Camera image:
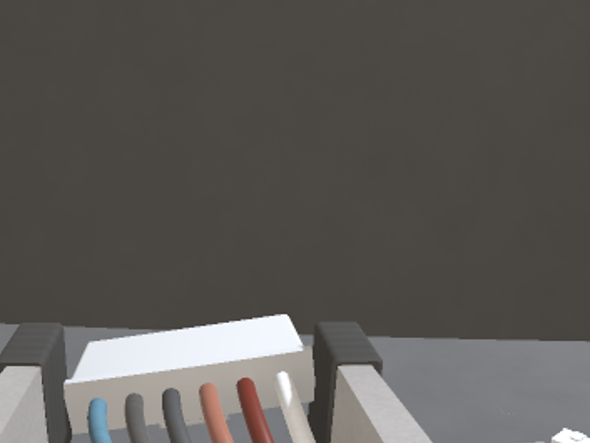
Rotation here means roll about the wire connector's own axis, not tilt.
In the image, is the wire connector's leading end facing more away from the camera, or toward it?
away
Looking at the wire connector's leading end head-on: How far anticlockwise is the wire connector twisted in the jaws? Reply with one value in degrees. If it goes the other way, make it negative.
-8
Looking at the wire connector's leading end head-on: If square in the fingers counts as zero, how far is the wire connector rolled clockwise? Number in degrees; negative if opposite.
8
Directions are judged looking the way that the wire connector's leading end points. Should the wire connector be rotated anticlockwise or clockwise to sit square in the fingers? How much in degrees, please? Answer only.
clockwise, 8°
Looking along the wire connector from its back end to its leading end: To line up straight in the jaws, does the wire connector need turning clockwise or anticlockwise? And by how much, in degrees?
clockwise, 8°
